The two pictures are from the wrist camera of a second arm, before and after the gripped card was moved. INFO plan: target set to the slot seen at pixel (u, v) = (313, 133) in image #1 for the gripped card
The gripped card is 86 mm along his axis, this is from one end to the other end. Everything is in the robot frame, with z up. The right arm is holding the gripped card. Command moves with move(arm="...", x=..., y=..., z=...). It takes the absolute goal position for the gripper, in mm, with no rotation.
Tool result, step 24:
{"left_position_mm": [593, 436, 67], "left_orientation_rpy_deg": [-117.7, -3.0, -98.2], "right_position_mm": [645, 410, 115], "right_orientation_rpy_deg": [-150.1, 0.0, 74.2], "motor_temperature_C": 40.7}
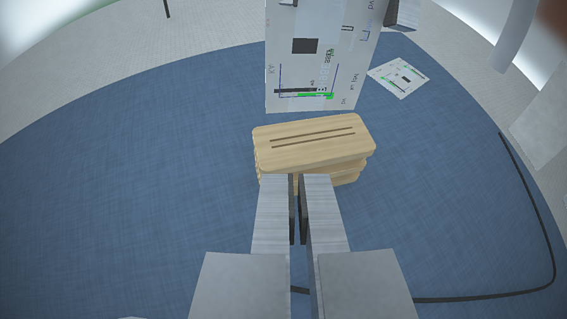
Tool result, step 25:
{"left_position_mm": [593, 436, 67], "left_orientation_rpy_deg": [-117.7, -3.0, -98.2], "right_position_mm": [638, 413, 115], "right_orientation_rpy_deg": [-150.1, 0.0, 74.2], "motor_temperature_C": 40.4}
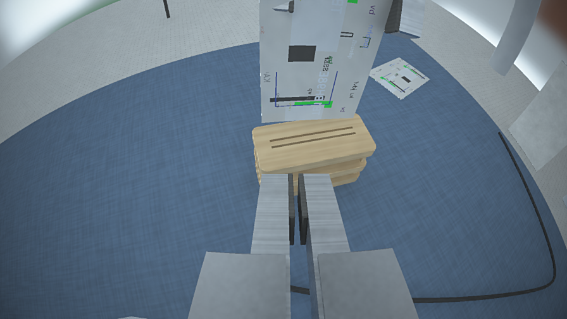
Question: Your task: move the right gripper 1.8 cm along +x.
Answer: move(arm="right", x=656, y=413, z=115)
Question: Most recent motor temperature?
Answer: 40.4 C
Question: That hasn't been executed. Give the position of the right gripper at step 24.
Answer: [645, 410, 115]
